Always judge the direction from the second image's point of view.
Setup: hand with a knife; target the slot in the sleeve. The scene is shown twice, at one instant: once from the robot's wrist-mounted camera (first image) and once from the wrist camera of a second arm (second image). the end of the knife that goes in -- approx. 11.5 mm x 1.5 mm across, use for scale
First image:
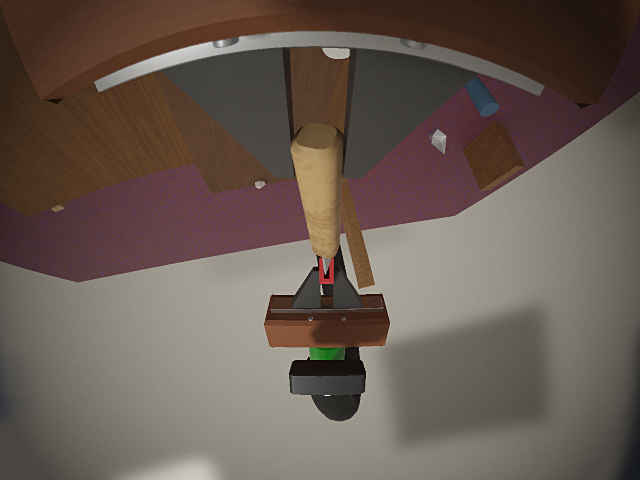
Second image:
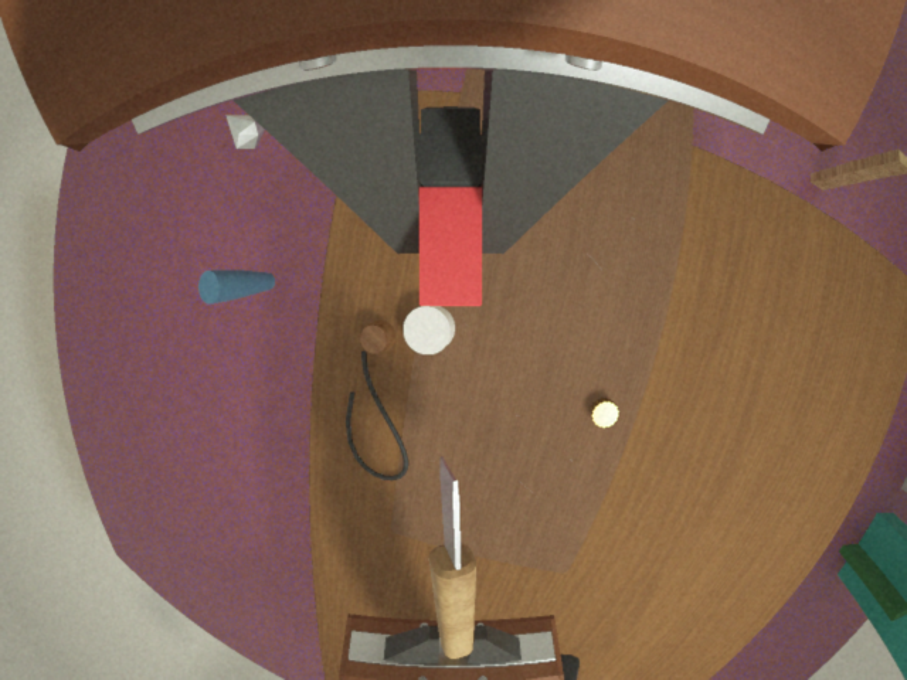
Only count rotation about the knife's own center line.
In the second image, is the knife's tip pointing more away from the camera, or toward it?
toward
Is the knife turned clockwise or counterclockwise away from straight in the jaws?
counterclockwise
